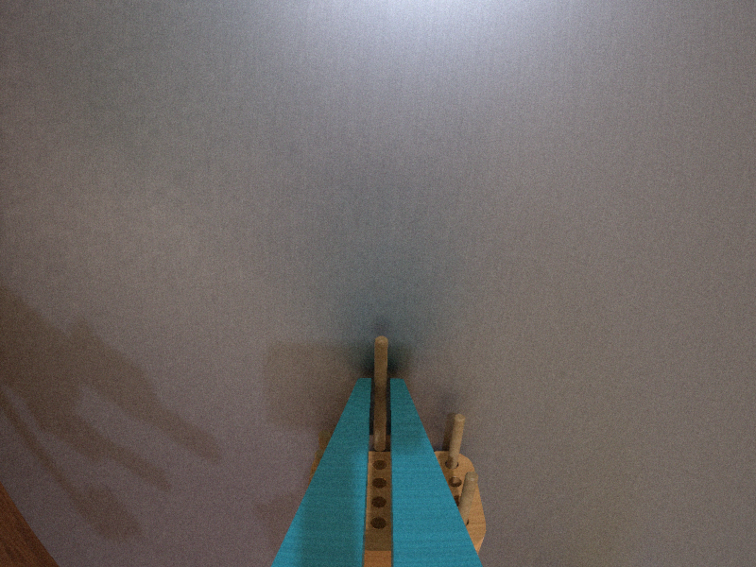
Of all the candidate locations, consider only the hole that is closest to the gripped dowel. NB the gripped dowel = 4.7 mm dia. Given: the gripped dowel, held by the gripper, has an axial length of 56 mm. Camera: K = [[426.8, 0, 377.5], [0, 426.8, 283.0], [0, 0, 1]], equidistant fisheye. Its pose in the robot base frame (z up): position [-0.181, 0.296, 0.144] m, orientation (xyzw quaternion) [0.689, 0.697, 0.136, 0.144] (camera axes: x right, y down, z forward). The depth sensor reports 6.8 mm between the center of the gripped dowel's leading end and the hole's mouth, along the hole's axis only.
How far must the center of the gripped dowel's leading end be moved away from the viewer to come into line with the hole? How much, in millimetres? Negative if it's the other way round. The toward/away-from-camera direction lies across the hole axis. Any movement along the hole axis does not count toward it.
-3
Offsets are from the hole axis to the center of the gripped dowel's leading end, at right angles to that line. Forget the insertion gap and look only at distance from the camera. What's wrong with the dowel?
Too far from the camera.
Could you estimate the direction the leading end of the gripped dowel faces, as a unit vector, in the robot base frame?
[1.00, 0.00, 0.00]
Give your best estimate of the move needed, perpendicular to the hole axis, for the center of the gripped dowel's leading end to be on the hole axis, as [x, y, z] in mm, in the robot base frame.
[0.0, 0.1, 3.2]
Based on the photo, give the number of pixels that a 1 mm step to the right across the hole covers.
2.3
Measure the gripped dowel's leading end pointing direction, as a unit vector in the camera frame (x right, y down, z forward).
[-0.01, 0.92, 0.39]
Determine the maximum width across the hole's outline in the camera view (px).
13 px
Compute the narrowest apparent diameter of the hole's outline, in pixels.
9 px
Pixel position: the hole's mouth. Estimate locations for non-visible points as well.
[379, 464]
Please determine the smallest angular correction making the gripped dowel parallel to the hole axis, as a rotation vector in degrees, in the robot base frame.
[0, 0, 0]
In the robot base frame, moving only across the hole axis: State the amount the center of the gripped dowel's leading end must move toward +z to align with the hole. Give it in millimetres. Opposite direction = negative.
3
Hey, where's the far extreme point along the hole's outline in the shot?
[379, 459]
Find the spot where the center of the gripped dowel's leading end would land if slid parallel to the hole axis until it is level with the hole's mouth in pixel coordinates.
[379, 459]
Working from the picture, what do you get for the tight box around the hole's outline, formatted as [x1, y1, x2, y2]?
[372, 459, 386, 469]
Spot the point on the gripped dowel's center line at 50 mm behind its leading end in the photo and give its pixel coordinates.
[381, 353]
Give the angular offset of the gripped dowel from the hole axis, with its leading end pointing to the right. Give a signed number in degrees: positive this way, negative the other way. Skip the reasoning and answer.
0
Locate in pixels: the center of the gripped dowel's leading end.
[379, 448]
